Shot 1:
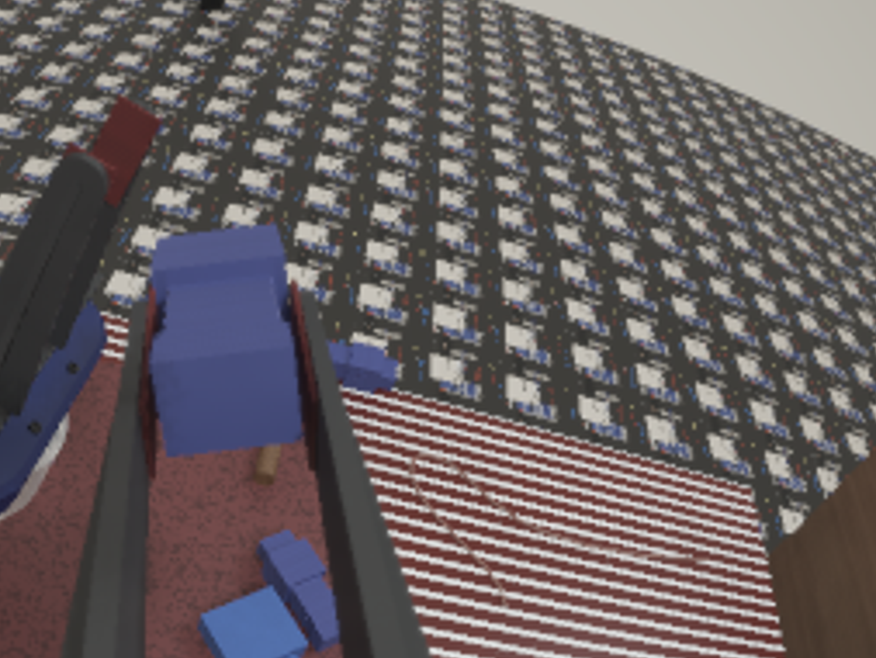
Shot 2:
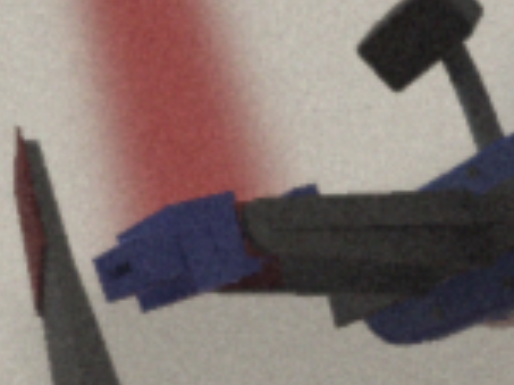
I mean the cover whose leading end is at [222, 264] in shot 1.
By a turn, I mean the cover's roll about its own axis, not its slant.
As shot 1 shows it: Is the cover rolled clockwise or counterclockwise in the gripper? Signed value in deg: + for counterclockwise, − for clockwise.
+4.5
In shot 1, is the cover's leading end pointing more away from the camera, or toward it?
Away
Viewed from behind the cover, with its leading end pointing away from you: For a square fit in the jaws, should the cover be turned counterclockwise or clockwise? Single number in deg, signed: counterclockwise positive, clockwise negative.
-4.5
